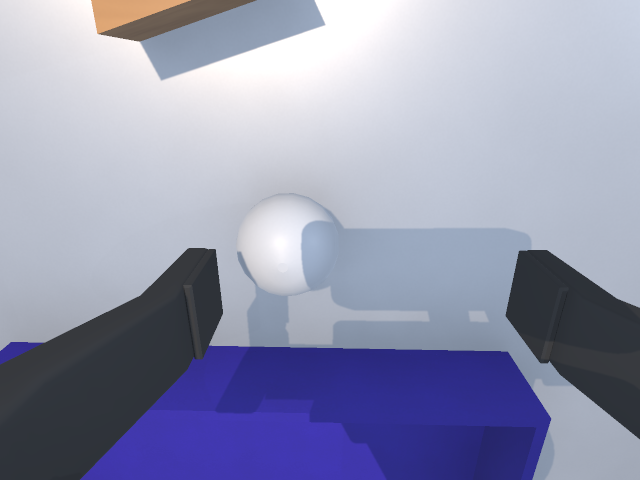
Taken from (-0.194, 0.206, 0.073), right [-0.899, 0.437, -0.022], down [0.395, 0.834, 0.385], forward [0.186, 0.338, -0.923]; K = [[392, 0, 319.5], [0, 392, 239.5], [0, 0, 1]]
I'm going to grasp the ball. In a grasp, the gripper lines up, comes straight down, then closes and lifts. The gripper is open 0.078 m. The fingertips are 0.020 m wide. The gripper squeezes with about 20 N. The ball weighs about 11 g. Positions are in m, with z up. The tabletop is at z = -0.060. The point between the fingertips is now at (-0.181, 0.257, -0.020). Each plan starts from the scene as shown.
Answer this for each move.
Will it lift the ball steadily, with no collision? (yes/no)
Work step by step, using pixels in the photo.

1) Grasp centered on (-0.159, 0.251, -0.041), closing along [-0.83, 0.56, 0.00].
Open fingertips: (169, 247) and (407, 280)
Their height above the table: 0.019 m
Way in: clear.
The fingers overlap it by 0.014 m from their tips.
Width at the pads: 0.032 m
Once gripped, the pads press on it about 10° from head-on.
Weight: about 11 g
Center of mass: (288, 244), 0.005 m horizontally from the middle of where it's gripped
The pads can hold that.
Answer: yes

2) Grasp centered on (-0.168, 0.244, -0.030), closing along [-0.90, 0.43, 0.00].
Open fingertips: (170, 247) and (440, 249)
Their height above the table: 0.030 m
Way in: clear.
The fingers overlap it by 0.003 m from their tips.
They meet a corner or a slope.
That's too steep for friction to hold.
Answer: no

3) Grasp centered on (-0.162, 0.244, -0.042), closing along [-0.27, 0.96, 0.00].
Open fingertips: (197, 146) and (365, 317)
Their height above the table: 0.018 m
Way in: clear.
The fingers overlap it by 0.015 m from their tips.
Width at the pads: 0.032 m
Once gripped, the pads press on it about 10° from head-on.
Weight: about 11 g
Center of mass: (288, 244), 0.002 m horizontally from the middle of where it's gripped
The pads can hold that.
Answer: yes

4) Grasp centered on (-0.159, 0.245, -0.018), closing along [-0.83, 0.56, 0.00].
Open fingertips: (124, 260) and (417, 300)
Their height above the table: 0.042 m
Way in: clear.
Between the pads: nothing. They close 0.009 m short of it.
Answer: no

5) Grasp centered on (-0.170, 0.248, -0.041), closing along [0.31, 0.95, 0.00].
Open fingertips: (298, 113) and (332, 342)
Their height above the table: 0.019 m
Way in: clear.
The fingers overlap it by 0.014 m from their tips.
Width at the pads: 0.031 m
Once gripped, the pads press on it about 10° from head-on.
Weight: about 11 g
Center of mass: (288, 244), 0.008 m horizontally from the middle of where it's gripped
The pads can hold that.
Answer: yes

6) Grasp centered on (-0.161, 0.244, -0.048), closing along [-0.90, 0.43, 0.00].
Open fingertips: (170, 233) and (404, 234)
Their height above the table: 0.012 m
Way in: clear.
The fingers overlap it by 0.021 m from their tips.
Width at the pads: 0.032 m
Once gripped, the pads press on it head-on.
Weight: about 11 g
Center of mass: (288, 244), 0.002 m horizontally from the middle of where it's gripped
The pads can hold that.
Answer: yes

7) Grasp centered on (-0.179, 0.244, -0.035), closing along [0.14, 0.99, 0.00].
Open fingertips: (294, 91) and (371, 333)
Their height above the table: 0.025 m
Way in: clear.
The fingers overlap it by 0.005 m from their tips.
They meet a corner or a slope.
That's too steep for friction to hold.
Answer: no

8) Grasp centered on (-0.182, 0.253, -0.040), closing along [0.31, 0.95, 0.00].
Open fingertips: (344, 111) and (368, 343)
Their height above the table: 0.020 m
Way in: clear.
The fingers overlap it by 0.007 m from their tips.
They only catch its edge, so the first finger pushes it aside.
Answer: no
